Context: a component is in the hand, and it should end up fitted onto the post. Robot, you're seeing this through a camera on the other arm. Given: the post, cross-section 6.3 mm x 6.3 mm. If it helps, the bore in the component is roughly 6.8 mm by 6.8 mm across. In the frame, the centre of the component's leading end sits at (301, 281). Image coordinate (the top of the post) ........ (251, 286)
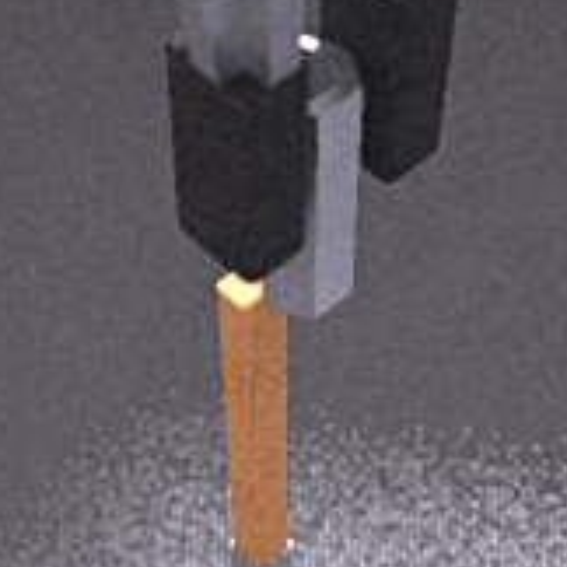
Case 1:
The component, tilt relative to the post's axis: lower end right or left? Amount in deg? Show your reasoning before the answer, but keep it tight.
Lower end at (301, 281)
10 mm back along its center line: (302, 225)
If it were straight, that would be at (301, 228)
The difference has a component of 0.5 px right
At about 8.51 px/mm, that's 0.5 / 8.51 = 0.1 mm
Its top leans asin(0.1 / 10) = 1° that way, so its lower end points left
Answer: left, 1 deg
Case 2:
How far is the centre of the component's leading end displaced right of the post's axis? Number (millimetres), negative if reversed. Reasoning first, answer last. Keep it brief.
Lower end at (301, 281), post at (251, 286)
Gap along the axis ≈ 2.8 mm
Pushed straight on, it lands at (301, 295)
Its miss has a component of 49.7 px right
Scale that way ≈ 8.05 px/mm
Offset = 49.7 / 8.05 = 6.2 mm
Answer: 6.2
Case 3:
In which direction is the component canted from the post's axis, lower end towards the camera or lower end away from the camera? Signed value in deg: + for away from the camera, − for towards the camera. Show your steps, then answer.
Lower end at (301, 281)
10 mm back along its center line: (302, 225)
If it were straight, that would be at (301, 228)
The difference has a component of 2.7 px away from the camera
At about 6.59 px/mm, that's 2.7 / 6.59 = 0.4 mm
Its top leans asin(0.4 / 10) = 2° that way, so its lower end points towards the camera
Answer: -2
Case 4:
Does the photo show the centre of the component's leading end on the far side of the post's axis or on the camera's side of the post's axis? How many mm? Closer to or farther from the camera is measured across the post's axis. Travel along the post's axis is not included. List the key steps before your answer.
Lower end at (301, 281), post at (251, 286)
Gap along the axis ≈ 2.8 mm
Pushed straight on, it lands at (301, 295)
Its miss has a component of 10.3 px towards the camera
Scale that way ≈ 6.39 px/mm
Offset = 10.3 / 6.39 = 1.6 mm
Answer: camera's side, 1.6 mm
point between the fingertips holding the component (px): (310, 186)
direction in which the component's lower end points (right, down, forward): [-0.03, 0.54, 0.84]
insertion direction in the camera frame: [-0.02, 0.51, 0.86]
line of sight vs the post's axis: 38 deg
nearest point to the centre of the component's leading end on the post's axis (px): (251, 271)
